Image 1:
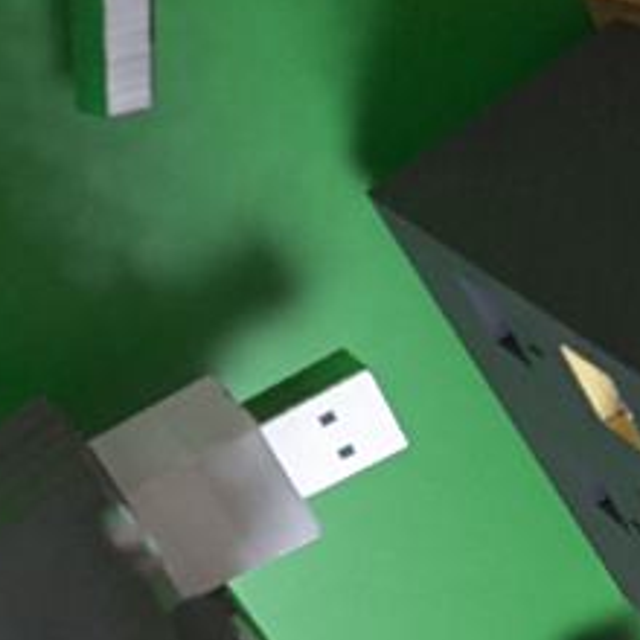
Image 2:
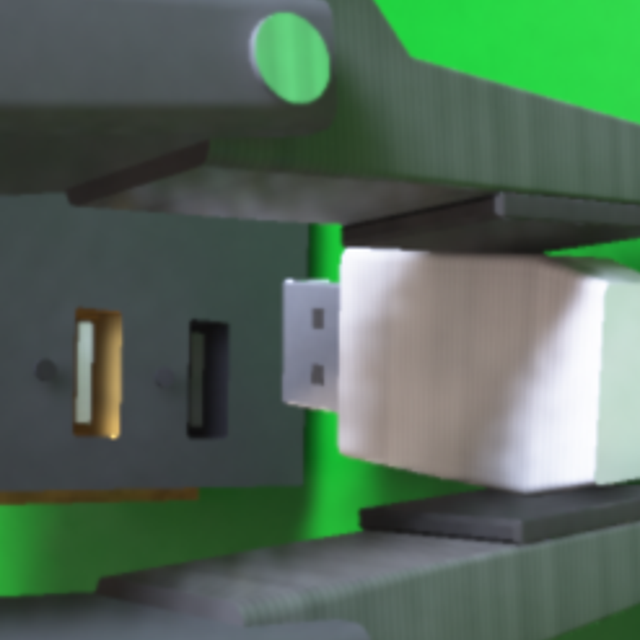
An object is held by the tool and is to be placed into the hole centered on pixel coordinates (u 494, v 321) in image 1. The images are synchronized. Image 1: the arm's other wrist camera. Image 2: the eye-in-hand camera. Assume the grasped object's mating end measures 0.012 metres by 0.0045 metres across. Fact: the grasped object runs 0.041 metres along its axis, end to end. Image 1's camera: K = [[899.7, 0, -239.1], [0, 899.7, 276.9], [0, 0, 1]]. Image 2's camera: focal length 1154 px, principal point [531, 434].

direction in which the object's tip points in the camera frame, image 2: [-0.74, -0.13, 0.66]
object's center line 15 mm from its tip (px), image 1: [242, 465]
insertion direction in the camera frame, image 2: [-0.75, -0.01, 0.66]
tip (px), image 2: [300, 341]
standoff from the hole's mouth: 11.8 mm
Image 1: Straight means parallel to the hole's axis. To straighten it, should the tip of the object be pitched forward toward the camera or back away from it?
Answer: The tip should be pitched forward toward the camera.
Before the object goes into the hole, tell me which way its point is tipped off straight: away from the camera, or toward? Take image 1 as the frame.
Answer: Away
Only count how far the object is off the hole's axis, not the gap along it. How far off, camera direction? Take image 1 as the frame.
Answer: 4.6 mm too far from the camera.
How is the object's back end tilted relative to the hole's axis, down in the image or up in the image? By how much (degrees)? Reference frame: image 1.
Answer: 4° up
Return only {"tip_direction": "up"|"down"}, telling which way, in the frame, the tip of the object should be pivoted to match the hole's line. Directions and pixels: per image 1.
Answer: {"tip_direction": "up"}
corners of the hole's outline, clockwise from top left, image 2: [189, 318], [229, 322], [227, 439], [186, 438]
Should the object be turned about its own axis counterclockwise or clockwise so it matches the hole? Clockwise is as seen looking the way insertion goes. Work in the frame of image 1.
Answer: clockwise
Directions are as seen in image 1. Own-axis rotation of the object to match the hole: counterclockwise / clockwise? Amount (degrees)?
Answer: 6° clockwise
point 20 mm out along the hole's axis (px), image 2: [330, 375]
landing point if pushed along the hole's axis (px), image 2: [232, 346]
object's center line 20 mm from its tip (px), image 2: [439, 359]
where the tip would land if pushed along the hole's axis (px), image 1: [486, 327]
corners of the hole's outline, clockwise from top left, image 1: [452, 270], [491, 297], [535, 371], [497, 343]
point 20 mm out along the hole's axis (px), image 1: [305, 438]
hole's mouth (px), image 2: [208, 379]
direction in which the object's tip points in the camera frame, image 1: [0.80, -0.54, -0.25]
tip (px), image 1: [376, 395]
